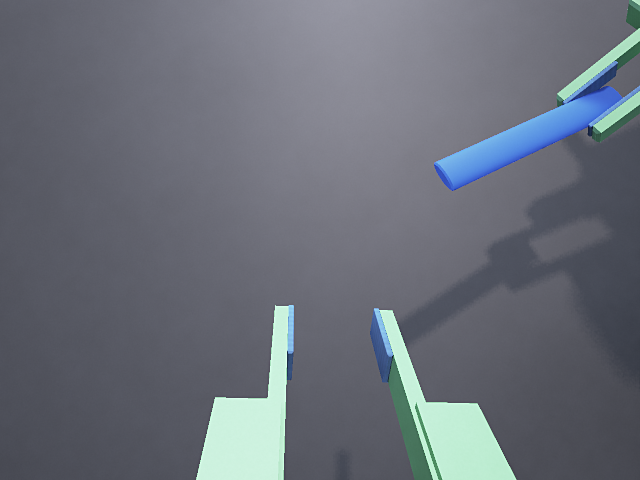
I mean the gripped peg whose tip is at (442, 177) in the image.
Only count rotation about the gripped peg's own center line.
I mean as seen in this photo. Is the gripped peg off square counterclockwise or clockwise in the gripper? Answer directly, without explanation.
clockwise

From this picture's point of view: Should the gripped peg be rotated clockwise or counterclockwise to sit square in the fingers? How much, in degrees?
counterclockwise, 10°

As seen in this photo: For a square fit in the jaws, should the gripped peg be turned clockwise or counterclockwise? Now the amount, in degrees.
counterclockwise, 10°

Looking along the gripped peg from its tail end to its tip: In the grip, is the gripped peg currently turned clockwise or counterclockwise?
counterclockwise
